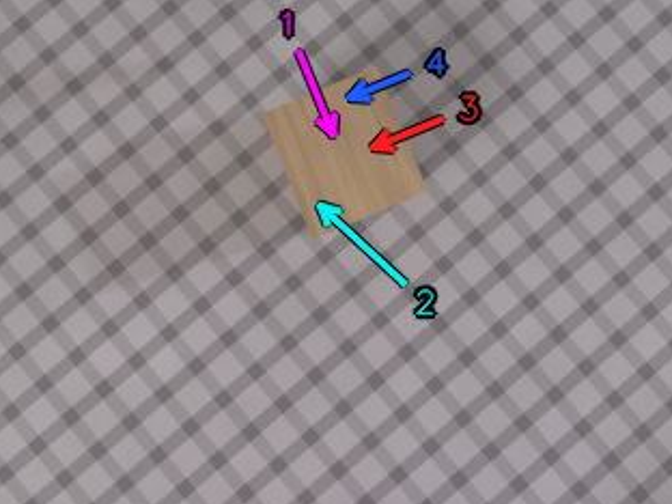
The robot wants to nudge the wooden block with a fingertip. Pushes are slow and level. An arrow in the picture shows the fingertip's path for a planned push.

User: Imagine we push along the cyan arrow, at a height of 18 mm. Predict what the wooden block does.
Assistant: It slides, and turns clockwise by about 25° (seen from above).
